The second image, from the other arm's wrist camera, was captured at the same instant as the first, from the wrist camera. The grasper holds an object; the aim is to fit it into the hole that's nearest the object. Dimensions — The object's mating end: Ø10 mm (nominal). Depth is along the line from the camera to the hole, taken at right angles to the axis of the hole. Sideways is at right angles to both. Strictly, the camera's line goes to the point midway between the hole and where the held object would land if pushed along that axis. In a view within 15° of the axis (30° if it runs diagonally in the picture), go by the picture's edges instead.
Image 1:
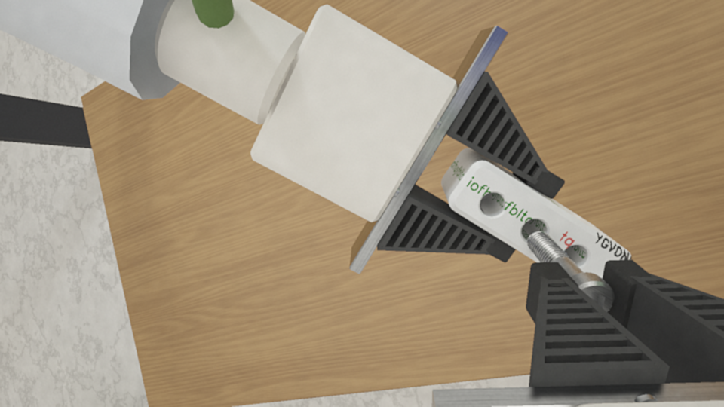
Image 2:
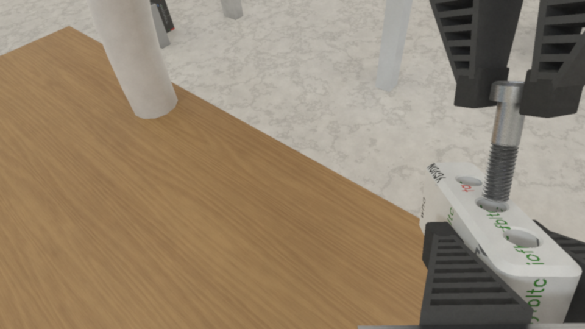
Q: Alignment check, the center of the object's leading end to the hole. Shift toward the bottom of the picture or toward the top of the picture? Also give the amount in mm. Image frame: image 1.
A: Up, 4.1 mm
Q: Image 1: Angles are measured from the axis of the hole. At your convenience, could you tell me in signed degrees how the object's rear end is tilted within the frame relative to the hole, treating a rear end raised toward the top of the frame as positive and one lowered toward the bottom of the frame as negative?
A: -5°
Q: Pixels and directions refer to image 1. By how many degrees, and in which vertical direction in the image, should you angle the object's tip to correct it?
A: 5° down
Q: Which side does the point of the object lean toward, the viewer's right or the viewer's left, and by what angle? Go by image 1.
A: The viewer's left, 4°
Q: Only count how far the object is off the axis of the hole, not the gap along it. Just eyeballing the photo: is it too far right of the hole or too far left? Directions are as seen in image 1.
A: It's too far right.
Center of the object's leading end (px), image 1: (538, 240)
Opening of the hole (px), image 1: (534, 231)
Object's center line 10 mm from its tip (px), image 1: (547, 251)
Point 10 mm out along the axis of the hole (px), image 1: (542, 239)
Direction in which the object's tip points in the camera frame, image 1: [0.00, -0.36, 0.93]
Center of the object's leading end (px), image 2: (494, 198)
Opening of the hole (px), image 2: (491, 204)
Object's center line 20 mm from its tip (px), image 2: (503, 150)
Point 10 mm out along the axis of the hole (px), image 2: (496, 181)
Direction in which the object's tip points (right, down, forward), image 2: [0.01, 0.95, 0.30]
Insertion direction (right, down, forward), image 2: [0.04, 0.92, 0.40]
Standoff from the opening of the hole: 0.7 mm
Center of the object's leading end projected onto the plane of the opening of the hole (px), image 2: (494, 199)
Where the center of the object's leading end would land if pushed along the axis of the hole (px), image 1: (537, 240)
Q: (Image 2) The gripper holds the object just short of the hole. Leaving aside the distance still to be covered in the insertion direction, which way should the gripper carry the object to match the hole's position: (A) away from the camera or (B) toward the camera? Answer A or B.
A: B
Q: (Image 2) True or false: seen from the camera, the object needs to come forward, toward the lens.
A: True
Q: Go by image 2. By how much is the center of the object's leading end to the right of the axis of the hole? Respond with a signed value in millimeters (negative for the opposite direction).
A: 0.6
